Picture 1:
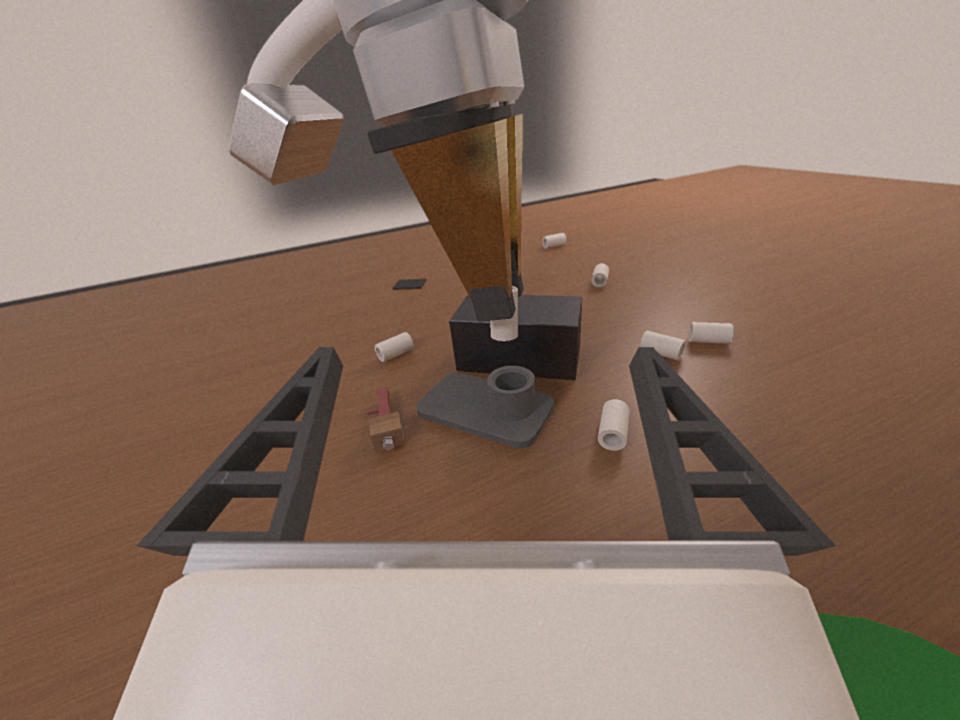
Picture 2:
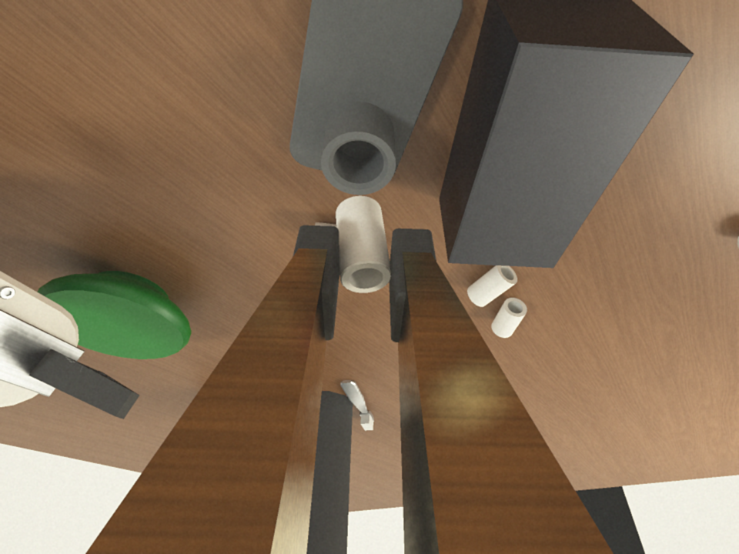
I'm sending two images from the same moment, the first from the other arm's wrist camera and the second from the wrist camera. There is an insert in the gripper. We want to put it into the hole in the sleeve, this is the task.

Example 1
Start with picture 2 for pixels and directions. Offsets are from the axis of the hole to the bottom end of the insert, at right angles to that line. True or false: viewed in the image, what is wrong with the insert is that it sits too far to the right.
True
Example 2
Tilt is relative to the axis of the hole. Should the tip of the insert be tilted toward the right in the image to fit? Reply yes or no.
yes
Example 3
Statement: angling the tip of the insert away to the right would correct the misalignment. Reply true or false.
true
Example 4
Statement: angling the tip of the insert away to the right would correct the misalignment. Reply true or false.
true
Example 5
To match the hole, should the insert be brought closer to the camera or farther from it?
Farther
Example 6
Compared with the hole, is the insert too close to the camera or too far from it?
Too close
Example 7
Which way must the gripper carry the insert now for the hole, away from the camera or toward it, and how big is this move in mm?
Away from the camera, 2 mm.
